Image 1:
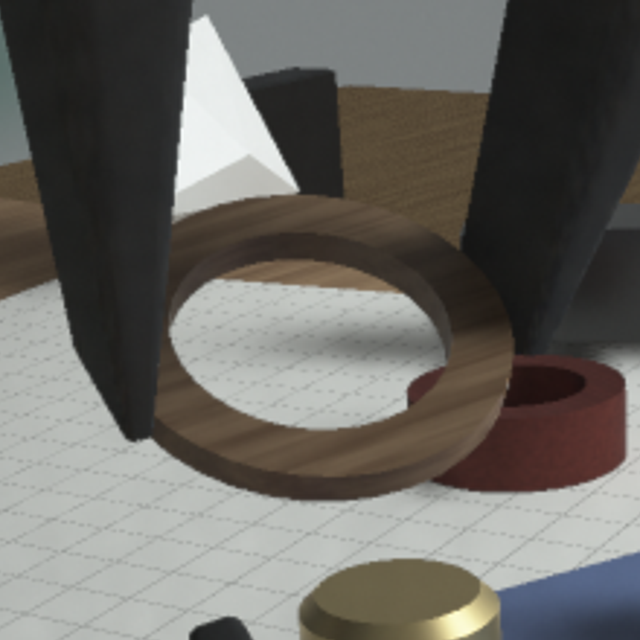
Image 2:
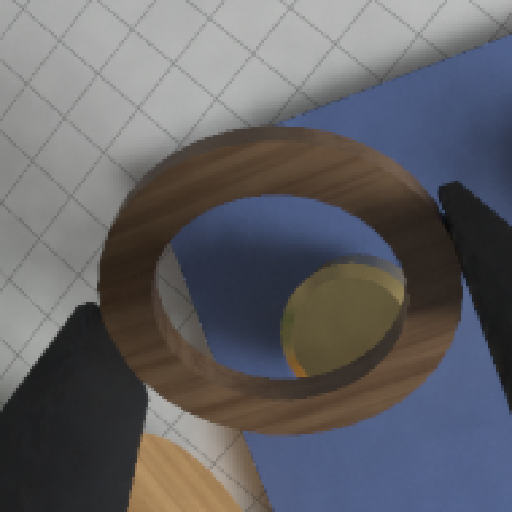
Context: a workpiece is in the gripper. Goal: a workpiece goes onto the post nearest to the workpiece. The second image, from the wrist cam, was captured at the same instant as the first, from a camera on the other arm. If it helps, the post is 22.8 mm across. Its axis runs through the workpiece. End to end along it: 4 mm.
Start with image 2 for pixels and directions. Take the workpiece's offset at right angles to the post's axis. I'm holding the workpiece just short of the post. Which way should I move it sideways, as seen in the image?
Right.
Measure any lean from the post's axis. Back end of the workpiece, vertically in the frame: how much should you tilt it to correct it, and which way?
29°, up
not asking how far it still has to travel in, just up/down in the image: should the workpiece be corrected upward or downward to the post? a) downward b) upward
a
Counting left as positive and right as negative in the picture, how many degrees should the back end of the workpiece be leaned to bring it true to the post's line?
6°
